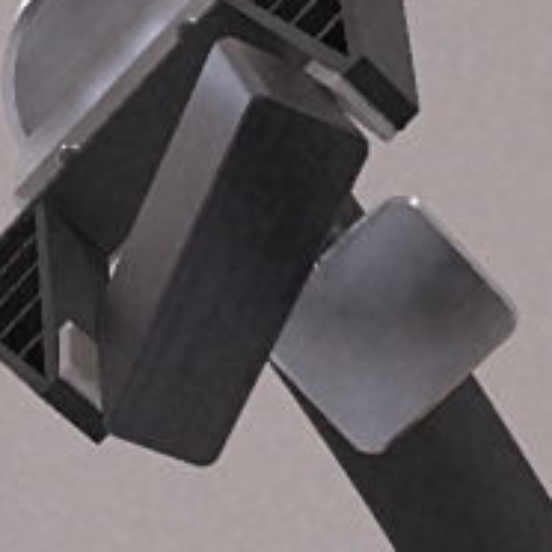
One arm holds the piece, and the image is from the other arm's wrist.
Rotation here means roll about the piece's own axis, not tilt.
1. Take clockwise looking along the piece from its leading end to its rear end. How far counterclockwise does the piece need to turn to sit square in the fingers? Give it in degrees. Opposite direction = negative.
-19.9
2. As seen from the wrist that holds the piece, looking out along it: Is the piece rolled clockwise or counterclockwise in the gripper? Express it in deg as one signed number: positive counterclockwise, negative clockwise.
-19.9
